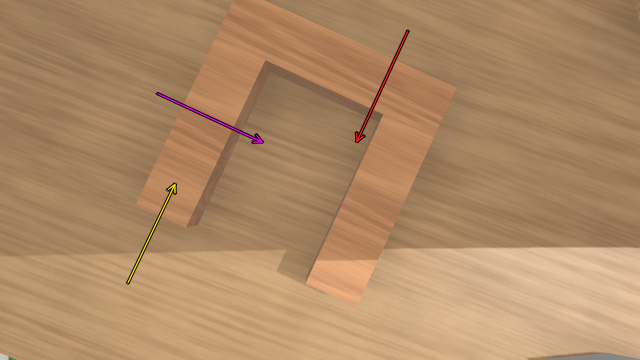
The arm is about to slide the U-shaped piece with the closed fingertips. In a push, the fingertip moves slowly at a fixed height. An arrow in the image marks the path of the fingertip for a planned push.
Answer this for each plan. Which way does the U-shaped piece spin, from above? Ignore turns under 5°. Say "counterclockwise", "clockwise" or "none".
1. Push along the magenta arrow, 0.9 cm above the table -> counterclockwise
